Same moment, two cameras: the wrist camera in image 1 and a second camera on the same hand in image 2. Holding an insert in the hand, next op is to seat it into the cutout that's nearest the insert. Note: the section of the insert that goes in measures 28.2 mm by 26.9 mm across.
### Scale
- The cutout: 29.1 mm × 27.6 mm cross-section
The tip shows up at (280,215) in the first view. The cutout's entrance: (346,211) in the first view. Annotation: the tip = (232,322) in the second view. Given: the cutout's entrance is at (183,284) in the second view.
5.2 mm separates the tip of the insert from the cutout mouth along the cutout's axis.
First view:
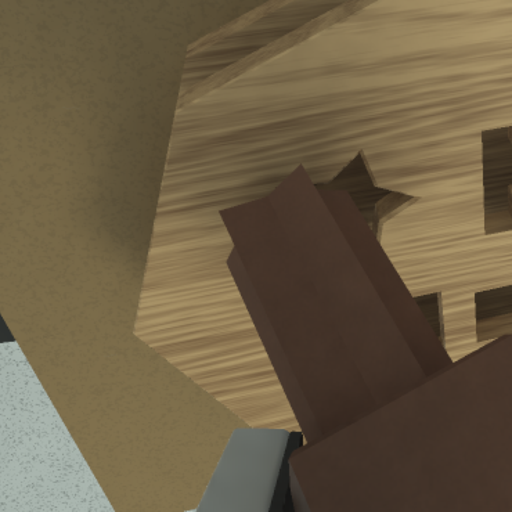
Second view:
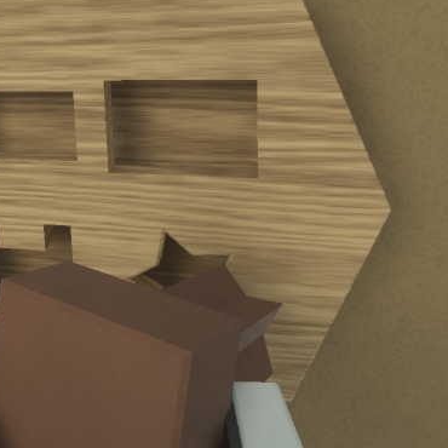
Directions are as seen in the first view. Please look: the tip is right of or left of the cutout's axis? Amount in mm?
13.6 mm left
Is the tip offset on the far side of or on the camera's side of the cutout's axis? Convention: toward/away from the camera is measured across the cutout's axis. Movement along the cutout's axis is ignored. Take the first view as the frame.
camera's side
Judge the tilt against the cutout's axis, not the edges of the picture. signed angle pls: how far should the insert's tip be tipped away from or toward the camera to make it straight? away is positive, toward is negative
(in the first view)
+15°
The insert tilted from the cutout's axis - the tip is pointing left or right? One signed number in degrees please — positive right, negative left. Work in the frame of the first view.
-20
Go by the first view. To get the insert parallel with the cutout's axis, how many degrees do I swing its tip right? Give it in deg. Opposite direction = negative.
20
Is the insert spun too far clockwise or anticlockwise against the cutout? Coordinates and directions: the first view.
clockwise
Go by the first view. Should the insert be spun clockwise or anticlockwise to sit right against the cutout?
anticlockwise
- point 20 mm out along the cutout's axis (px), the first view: (356,278)
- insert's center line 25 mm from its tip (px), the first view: (333,315)
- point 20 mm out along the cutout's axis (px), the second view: (173,327)
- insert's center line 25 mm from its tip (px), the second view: (191,350)
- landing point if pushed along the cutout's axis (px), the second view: (233,311)
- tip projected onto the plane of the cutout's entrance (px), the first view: (280,199)
